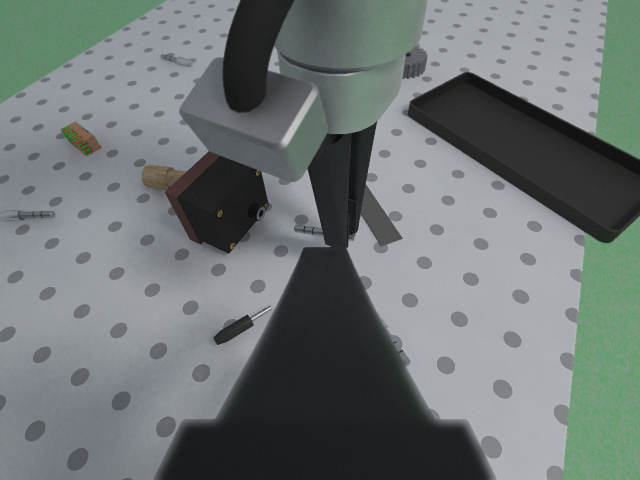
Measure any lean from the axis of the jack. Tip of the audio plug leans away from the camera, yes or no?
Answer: Yes
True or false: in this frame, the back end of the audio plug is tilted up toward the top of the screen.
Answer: True
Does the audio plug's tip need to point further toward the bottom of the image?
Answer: No
